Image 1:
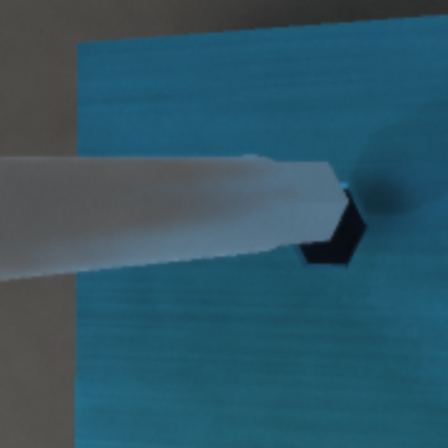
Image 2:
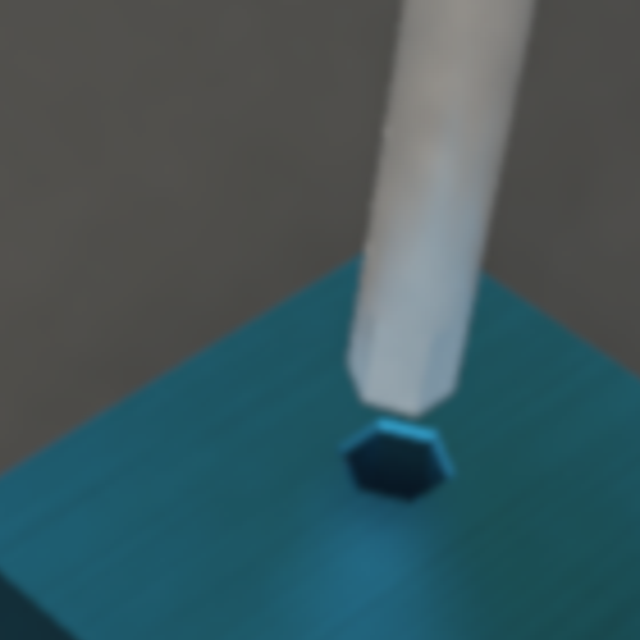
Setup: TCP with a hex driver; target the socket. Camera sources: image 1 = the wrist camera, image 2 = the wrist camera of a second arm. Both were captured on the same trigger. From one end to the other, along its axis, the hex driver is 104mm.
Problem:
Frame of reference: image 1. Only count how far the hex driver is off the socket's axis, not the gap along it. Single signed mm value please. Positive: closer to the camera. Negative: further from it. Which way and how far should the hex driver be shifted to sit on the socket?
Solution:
-2
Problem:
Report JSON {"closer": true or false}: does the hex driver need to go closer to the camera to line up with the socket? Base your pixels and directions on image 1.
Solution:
{"closer": false}
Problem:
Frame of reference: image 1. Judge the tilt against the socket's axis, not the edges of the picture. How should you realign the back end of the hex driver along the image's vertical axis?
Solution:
Tilt it up
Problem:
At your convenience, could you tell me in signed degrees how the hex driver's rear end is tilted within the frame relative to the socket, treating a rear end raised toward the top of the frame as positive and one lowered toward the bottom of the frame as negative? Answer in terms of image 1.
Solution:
-4°
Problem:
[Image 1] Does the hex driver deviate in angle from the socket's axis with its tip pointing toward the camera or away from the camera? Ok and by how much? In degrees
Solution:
0 deg
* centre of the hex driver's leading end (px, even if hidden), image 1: (312, 201)
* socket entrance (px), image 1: (325, 226)
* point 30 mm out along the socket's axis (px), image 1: (150, 218)
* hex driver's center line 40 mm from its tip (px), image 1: (44, 216)
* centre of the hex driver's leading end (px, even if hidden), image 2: (399, 380)
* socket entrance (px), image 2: (395, 461)
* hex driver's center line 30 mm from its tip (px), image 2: (451, 101)
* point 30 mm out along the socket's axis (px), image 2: (427, 182)
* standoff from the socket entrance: 6 mm
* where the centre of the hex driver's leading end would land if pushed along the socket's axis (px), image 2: (393, 434)
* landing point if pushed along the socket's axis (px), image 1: (343, 203)
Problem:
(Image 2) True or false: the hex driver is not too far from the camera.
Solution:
False
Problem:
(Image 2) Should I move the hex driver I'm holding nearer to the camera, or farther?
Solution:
I should move it nearer.
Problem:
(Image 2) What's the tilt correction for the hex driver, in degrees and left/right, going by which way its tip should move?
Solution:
3° right
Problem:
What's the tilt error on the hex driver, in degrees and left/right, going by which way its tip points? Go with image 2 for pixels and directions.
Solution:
3° left
